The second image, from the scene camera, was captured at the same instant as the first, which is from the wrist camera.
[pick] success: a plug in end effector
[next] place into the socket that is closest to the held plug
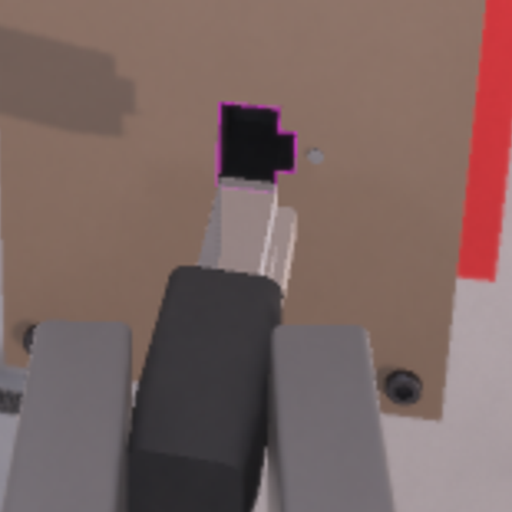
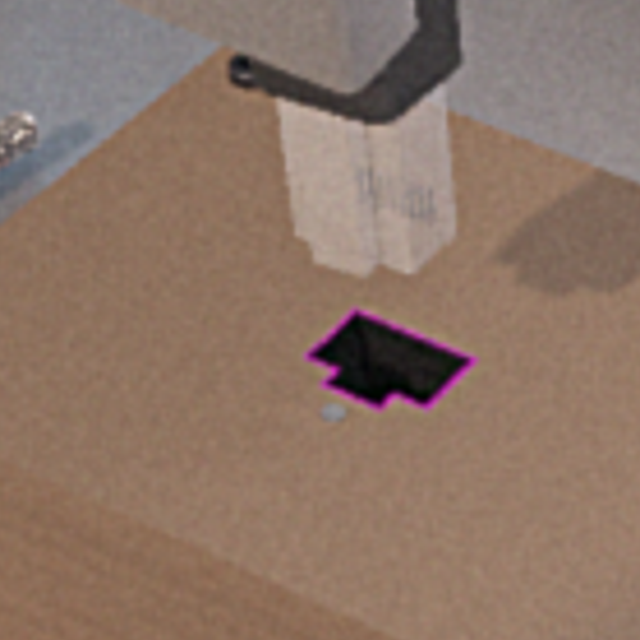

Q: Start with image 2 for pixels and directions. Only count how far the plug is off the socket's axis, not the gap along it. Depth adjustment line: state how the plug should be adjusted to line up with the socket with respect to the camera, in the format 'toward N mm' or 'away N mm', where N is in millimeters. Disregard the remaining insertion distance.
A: away 2 mm

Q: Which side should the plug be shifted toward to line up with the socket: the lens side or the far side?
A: the far side

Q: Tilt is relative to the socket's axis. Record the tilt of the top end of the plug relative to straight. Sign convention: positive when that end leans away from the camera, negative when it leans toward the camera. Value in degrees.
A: 5°
